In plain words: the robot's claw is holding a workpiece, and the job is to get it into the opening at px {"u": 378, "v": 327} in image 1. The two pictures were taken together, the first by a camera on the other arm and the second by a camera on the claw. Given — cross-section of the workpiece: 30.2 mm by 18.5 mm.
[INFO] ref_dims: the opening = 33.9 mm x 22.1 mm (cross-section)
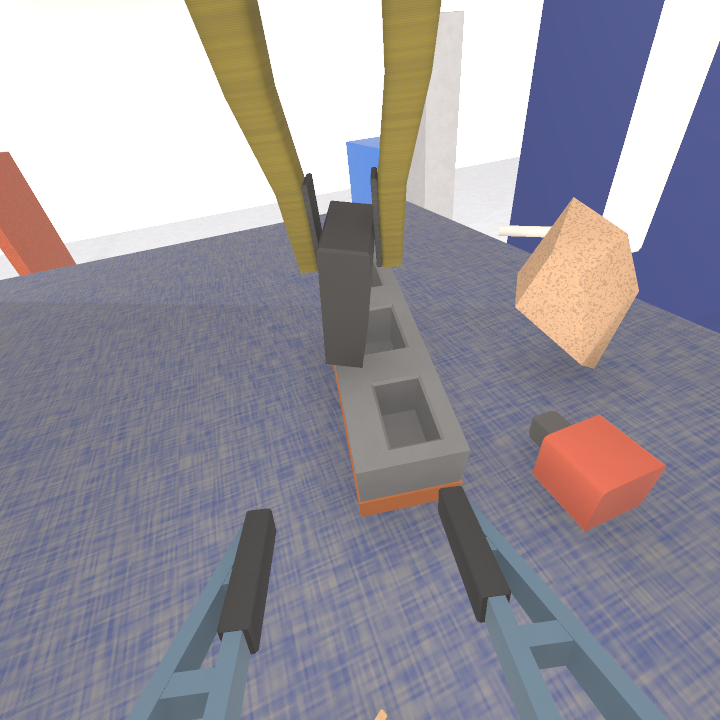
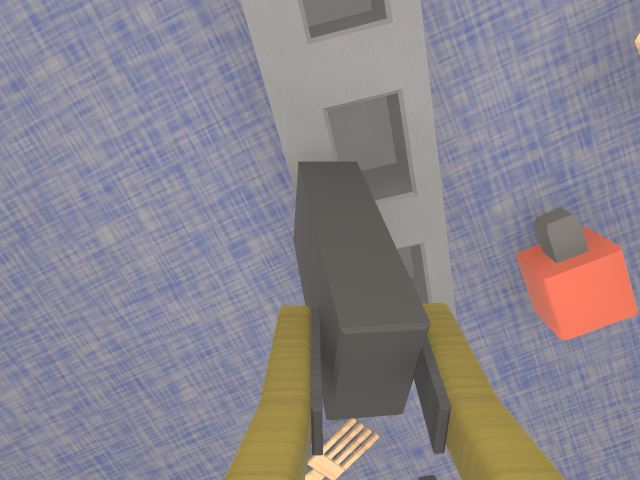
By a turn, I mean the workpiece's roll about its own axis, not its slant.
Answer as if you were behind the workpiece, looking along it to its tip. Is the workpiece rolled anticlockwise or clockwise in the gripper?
Clockwise
